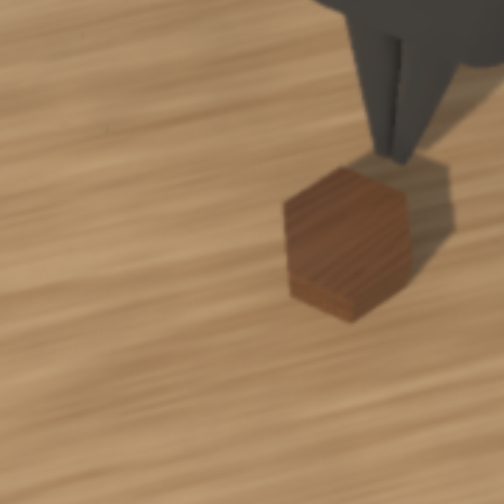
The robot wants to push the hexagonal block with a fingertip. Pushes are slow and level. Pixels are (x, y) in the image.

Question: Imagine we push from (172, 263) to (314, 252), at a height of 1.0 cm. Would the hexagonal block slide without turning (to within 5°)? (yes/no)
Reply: yes
